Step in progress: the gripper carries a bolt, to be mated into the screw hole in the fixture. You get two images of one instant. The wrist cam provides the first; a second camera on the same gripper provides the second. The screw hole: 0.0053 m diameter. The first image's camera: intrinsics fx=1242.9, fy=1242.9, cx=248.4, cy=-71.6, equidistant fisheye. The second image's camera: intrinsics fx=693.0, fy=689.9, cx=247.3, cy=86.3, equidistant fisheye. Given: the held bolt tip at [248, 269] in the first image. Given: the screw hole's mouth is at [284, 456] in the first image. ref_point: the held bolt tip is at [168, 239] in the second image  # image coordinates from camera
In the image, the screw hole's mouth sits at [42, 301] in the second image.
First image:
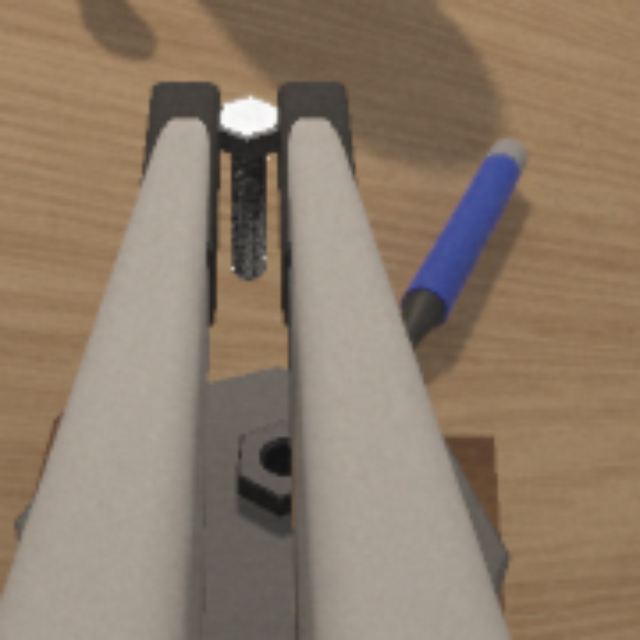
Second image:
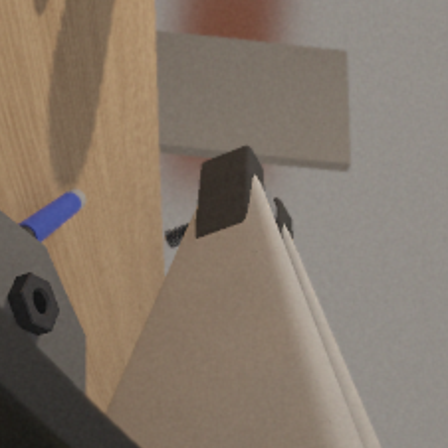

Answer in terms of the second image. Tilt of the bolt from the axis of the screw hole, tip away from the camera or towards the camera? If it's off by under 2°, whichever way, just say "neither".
neither
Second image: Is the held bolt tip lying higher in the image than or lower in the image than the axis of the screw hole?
higher
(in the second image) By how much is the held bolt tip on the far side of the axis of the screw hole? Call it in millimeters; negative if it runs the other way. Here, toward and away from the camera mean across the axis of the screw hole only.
-2.6
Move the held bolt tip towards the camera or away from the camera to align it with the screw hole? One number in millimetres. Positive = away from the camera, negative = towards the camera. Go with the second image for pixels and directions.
2.6
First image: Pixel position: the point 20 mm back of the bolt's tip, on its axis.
[248, 131]
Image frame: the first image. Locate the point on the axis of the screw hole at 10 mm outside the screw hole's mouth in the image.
[285, 409]
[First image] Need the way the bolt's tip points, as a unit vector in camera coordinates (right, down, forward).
[0.00, 0.88, 0.47]
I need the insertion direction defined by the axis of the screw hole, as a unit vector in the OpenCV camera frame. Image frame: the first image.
[0.00, 0.88, 0.47]
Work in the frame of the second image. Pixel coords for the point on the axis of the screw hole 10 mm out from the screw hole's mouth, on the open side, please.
[78, 289]
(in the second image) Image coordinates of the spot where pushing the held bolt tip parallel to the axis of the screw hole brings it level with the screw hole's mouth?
[30, 286]
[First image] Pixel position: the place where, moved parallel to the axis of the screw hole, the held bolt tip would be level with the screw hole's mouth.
[248, 455]
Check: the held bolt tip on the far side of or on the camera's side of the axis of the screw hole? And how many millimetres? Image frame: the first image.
far side, 0.1 mm
